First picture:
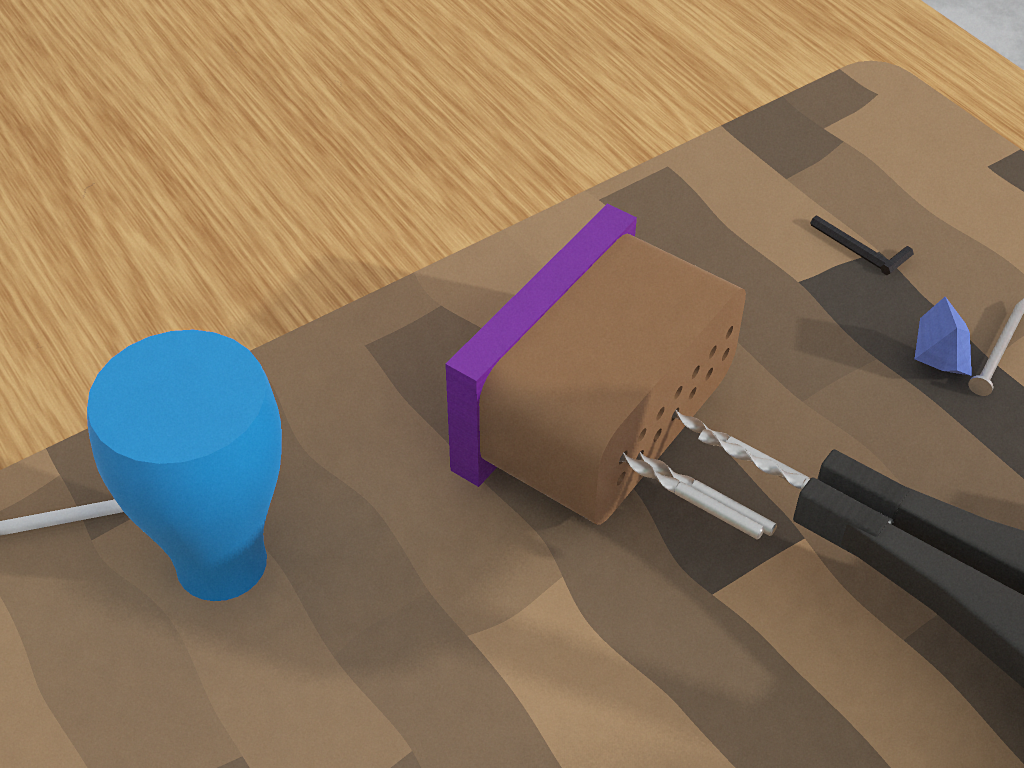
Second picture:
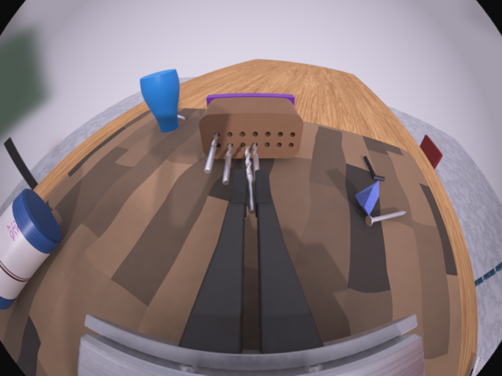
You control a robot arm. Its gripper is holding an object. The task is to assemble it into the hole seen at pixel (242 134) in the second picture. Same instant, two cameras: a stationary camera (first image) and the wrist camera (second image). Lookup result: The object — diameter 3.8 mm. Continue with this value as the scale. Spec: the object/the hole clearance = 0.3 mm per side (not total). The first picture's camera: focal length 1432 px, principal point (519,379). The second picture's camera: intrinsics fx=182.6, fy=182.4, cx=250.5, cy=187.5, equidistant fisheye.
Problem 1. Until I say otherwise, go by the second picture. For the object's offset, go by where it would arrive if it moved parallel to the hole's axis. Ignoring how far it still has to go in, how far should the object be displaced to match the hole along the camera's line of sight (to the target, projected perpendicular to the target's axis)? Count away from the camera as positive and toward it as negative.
-4 mm

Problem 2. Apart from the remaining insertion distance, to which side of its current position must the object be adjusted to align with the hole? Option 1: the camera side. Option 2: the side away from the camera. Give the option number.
1

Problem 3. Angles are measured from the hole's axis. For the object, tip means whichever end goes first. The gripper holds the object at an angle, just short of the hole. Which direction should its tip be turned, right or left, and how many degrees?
Right, 2 degrees

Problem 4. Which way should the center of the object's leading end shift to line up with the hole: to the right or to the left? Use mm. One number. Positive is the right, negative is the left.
-4

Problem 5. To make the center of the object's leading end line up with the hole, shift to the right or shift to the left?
Left

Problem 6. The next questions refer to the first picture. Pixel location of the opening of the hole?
(660,413)

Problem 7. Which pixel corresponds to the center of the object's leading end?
(701,433)

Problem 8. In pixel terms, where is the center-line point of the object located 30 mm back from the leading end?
(798,481)

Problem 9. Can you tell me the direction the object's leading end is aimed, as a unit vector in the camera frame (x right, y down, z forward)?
[-0.84, -0.42, 0.35]

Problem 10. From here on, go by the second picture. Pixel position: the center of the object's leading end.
(247,147)

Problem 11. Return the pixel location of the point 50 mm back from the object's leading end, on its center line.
(251,200)

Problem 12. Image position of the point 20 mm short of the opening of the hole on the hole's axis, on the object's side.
(241,148)

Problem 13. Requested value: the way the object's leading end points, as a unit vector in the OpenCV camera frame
[-0.06, -0.71, 0.70]

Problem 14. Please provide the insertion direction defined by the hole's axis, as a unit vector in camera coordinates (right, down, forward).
[-0.01, -0.71, 0.70]

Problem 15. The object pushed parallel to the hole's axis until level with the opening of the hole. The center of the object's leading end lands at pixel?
(247,138)

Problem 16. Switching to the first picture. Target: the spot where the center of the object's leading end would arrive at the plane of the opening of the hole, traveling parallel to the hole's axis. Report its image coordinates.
(666,415)

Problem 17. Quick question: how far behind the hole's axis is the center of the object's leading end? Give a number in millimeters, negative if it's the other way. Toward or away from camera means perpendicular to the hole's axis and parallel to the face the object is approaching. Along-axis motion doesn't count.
6

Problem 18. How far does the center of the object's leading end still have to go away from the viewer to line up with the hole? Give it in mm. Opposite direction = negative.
-6
